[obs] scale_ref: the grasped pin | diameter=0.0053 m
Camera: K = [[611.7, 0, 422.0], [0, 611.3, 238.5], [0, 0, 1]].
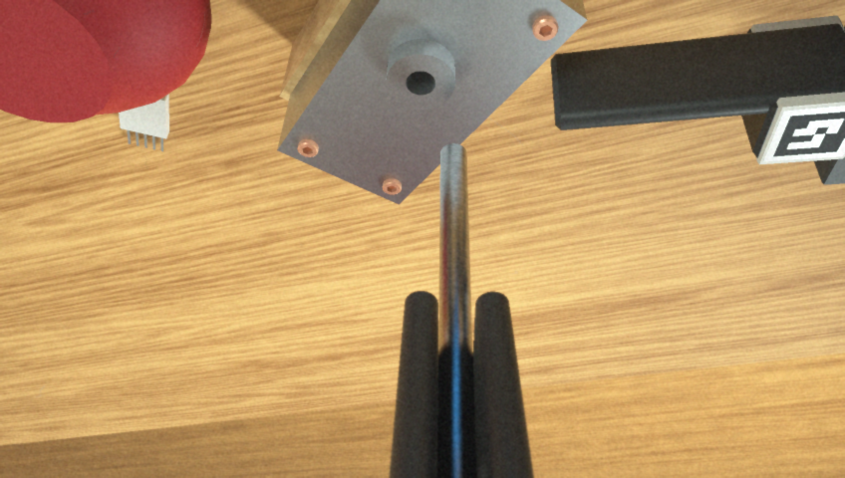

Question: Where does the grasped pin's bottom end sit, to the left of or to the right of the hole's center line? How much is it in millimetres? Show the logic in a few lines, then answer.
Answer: Tip at (453, 153), hole at (420, 83)
Gap along the axis ≈ 9.7 mm
Pushed straight in, it lands at (453, 120)
Its miss has a component of 33.2 px to the right
Scale that way ≈ 4.91 px/mm
Offset = 33.2 / 4.91 = 6.8 mm
Final answer: Right, 6.8 mm
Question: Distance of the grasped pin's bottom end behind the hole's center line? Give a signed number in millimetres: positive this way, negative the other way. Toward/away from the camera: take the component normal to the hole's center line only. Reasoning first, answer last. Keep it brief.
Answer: Tip at (453, 153), hole at (420, 83)
Gap along the axis ≈ 9.7 mm
Pushed straight in, it lands at (453, 120)
Its miss has a component of 36.8 px away from the viewer
Scale that way ≈ 3.82 px/mm
Offset = 36.8 / 3.82 = 9.6 mm
Final answer: 9.6
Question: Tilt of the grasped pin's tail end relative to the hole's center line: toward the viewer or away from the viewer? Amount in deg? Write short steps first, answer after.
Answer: If it were straight, the grasped pin would be seen about 45° from end-on
It's seen about 43° from end-on
Its tail end leans 45 - 43 = 2° toward the viewer, so its tip points away from the viewer
Final answer: Toward, 2°
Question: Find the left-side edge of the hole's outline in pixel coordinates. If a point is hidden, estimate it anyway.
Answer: (405, 83)
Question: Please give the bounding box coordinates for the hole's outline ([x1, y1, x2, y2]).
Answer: [405, 71, 435, 95]
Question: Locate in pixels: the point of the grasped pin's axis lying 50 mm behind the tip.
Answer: (455, 383)
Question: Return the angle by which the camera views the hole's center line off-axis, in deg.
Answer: 39°
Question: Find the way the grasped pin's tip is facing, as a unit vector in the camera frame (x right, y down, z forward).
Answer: [0.03, -0.77, 0.63]
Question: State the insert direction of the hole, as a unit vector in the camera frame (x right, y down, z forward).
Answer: [0.02, -0.80, 0.60]
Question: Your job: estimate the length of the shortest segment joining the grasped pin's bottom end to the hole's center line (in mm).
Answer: 11.8 mm
